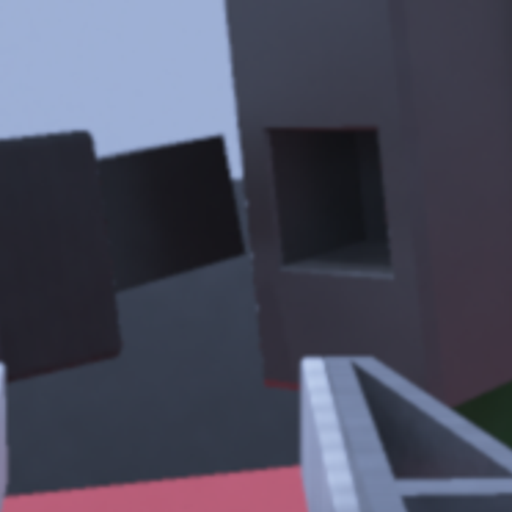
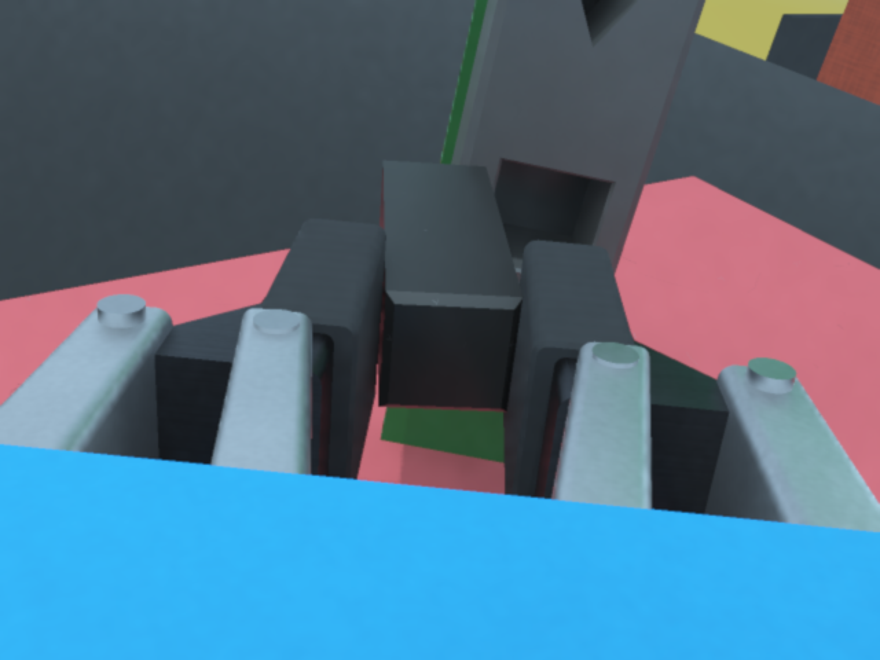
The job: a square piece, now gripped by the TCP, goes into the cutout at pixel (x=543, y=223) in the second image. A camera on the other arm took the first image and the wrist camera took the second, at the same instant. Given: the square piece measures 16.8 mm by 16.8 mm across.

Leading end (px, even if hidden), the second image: (430, 208)
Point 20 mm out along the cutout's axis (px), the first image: (228, 229)
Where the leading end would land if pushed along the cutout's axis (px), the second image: (431, 197)
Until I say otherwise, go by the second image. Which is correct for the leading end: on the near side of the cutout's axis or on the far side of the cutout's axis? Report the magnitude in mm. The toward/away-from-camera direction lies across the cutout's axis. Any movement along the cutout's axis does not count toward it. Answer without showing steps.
5.6 mm to the near side
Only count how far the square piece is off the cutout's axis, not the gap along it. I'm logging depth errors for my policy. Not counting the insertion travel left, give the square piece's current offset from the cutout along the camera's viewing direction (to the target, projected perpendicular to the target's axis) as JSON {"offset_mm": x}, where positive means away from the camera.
{"offset_mm": -5.6}
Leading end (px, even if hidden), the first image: (193, 199)
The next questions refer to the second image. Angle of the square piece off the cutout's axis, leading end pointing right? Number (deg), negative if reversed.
-5
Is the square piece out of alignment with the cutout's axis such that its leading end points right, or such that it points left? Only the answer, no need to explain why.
Left
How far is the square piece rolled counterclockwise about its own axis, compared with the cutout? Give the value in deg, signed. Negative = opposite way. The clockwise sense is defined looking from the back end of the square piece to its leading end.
7
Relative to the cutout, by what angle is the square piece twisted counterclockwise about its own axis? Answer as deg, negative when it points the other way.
7
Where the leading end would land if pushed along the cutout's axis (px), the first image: (218, 192)
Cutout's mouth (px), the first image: (326, 200)
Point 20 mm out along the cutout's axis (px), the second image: (550, 275)
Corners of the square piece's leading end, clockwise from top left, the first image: (146, 154), (224, 141), (243, 245), (164, 255)
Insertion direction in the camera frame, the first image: [0.69, -0.09, 0.72]
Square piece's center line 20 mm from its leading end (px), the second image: (436, 259)
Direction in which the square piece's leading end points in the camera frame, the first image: [0.62, -0.06, 0.78]
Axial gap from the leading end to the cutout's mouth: 5.2 mm
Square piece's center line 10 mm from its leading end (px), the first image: (148, 210)
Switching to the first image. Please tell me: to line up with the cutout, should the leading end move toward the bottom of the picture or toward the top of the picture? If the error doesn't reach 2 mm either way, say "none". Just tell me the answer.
Down
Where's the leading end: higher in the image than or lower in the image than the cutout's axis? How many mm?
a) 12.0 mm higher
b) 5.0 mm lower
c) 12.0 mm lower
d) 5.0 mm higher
d
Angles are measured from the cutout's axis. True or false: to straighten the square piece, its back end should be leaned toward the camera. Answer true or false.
false
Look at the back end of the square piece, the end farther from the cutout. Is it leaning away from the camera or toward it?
Toward it
